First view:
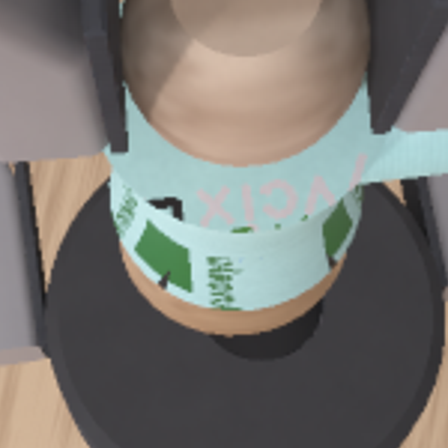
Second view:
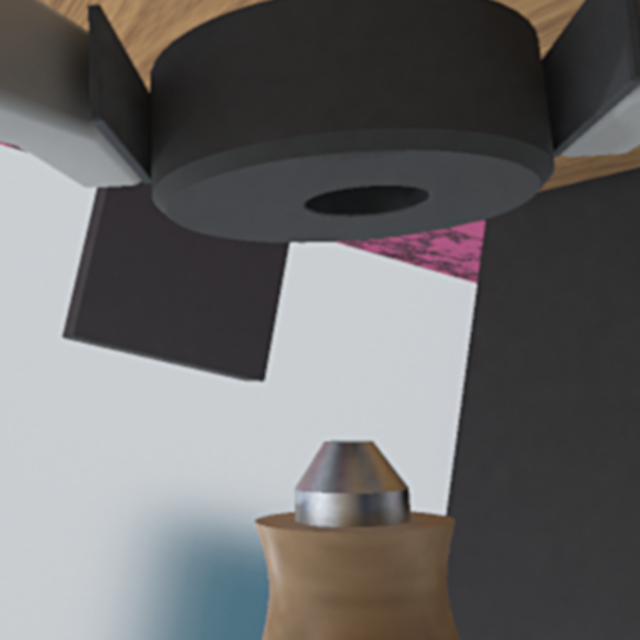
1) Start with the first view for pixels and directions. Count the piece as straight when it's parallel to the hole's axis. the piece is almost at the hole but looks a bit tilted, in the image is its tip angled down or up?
its tip is angled up.
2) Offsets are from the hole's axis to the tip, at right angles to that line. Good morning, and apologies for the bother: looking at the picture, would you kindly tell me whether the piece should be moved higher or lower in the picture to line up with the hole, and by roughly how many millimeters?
Higher, by 2.0 mm
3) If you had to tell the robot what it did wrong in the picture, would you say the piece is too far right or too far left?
I'd say it's too far left.
